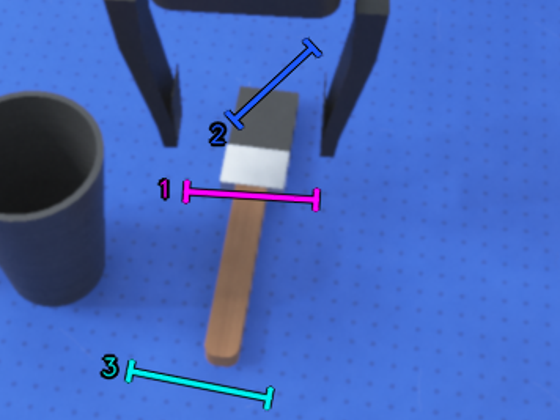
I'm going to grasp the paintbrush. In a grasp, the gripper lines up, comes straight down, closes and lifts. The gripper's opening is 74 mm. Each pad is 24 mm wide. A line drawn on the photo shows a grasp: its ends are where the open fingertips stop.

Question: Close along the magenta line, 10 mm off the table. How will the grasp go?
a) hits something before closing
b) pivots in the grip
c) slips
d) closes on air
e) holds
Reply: e
